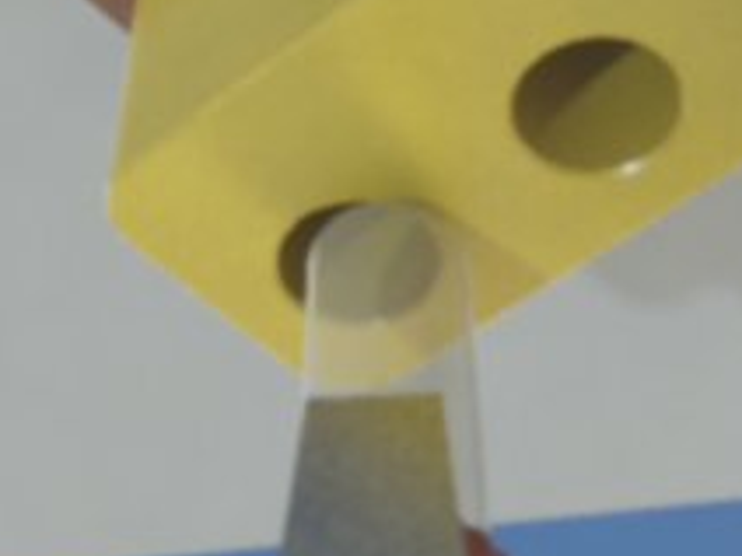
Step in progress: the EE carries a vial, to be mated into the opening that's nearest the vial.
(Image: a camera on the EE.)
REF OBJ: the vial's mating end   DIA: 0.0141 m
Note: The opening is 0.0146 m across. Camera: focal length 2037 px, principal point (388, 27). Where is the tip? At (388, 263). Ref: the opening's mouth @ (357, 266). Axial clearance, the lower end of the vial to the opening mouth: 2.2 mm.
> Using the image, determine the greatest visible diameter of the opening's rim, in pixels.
162 px

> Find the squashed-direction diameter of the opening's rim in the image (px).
118 px

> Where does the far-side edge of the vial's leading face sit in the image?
(388, 322)

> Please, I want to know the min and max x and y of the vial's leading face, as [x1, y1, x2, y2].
[317, 201, 459, 322]

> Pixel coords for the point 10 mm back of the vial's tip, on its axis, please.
(389, 328)

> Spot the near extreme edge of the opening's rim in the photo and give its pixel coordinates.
(357, 205)

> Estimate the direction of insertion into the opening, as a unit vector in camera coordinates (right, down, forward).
[-0.01, -0.60, 0.80]

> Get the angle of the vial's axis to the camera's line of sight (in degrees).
33°

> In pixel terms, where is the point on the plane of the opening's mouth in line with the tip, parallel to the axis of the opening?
(388, 245)

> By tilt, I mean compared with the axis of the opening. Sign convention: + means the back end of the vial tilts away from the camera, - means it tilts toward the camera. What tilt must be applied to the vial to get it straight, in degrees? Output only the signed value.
+10

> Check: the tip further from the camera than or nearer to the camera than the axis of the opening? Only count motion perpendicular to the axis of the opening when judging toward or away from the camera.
Nearer

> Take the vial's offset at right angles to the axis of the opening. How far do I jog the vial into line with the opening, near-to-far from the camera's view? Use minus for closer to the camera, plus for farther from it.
+2.5 mm
